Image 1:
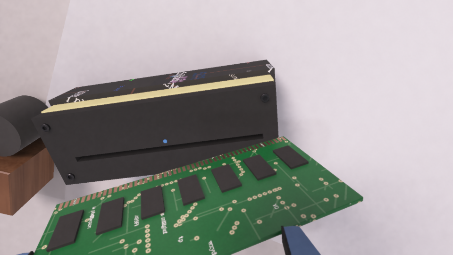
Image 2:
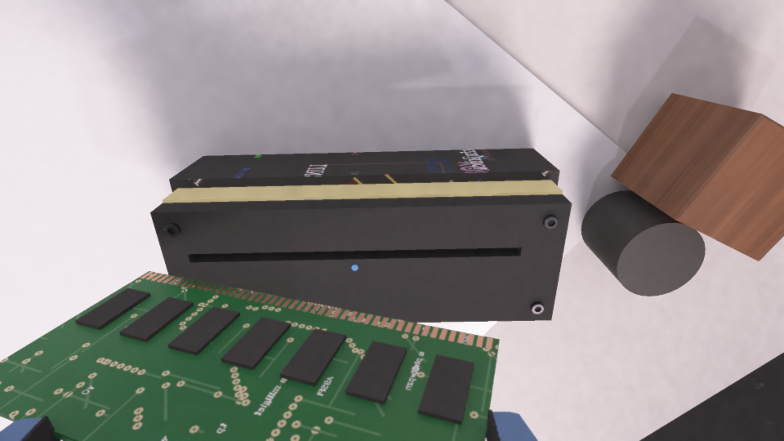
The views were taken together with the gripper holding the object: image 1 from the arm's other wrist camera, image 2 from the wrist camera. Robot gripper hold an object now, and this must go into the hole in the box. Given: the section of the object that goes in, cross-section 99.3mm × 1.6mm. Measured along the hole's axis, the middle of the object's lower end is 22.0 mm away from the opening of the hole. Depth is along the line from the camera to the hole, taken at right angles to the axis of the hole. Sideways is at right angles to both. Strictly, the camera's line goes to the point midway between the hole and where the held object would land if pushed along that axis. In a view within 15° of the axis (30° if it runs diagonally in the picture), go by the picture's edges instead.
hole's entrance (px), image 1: [167, 148]
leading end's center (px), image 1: [182, 167]
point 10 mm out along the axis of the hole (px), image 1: [162, 158]
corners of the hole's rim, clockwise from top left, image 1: [77, 157], [260, 133], [260, 138], [79, 161]
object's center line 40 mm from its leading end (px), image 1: [204, 239]
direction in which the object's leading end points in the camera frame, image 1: [-0.31, -0.37, 0.87]
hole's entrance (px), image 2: [354, 255]
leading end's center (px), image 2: [300, 302]
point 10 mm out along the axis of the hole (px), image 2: [351, 272]
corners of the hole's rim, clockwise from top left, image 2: [192, 254], [517, 247], [515, 256], [194, 262]
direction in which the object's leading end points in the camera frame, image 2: [0.32, -0.40, 0.86]
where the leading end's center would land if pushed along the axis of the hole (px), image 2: [314, 258]
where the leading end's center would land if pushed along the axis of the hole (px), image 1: [189, 143]
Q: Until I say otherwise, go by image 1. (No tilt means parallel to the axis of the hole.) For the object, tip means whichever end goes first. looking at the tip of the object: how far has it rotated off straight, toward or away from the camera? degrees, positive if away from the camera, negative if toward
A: +9°
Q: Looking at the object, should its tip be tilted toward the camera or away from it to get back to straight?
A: toward
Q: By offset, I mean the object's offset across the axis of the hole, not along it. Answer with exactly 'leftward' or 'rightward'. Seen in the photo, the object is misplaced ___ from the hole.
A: rightward
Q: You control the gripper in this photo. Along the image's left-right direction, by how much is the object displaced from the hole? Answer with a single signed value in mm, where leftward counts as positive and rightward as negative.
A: -10.0 mm
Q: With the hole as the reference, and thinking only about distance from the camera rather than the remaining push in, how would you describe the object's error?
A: Closer to the camera than the target
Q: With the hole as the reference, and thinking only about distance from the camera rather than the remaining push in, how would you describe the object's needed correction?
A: Further from the camera
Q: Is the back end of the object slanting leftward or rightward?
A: It slants rightward.
